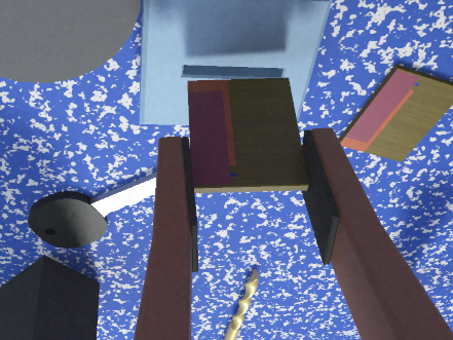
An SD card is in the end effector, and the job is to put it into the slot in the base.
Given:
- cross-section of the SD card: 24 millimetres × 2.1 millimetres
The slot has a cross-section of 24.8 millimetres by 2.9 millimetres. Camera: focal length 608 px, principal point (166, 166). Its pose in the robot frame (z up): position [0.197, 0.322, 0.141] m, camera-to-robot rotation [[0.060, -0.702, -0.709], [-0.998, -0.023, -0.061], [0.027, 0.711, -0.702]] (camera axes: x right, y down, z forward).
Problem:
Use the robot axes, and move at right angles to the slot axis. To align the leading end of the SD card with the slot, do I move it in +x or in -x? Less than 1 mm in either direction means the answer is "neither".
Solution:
-x
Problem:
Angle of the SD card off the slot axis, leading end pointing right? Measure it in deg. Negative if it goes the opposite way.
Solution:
2
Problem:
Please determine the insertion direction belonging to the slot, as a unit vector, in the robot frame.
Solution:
[0.00, 0.00, -1.00]
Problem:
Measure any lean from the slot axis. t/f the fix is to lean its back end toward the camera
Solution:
true
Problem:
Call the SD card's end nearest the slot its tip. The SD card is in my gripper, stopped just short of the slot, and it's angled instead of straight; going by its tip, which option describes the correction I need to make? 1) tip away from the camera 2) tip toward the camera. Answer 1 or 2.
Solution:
1
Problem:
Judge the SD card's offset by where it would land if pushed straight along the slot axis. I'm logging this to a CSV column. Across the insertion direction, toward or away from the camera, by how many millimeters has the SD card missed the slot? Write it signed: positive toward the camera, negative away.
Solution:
1.3
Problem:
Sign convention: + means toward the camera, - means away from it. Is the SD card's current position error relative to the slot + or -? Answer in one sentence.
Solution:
The error is +.
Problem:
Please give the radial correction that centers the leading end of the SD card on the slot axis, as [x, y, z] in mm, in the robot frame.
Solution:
[-1.4, 0.3, 0.0]
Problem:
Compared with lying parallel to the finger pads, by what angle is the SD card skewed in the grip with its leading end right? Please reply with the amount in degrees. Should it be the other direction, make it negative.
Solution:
2
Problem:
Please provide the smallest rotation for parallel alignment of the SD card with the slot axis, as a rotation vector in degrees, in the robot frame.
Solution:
[1, 6, 0]
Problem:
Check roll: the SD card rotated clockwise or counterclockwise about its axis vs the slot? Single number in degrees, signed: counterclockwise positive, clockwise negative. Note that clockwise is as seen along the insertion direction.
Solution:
6
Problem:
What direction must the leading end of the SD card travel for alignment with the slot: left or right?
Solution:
Left
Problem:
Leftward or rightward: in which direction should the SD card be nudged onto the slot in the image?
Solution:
Leftward
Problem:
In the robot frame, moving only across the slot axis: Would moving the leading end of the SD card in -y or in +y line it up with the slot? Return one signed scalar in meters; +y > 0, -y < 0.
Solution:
0.0003
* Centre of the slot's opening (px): (233, 72)
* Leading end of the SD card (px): (237, 81)
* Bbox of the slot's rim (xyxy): [182, 66, 283, 79]
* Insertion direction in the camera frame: [-0.03, -0.71, 0.70]
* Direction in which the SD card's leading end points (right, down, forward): [-0.01, -0.78, 0.63]
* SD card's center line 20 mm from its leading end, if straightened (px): (247, 138)
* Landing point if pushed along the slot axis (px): (235, 68)
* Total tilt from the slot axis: 6 degrees
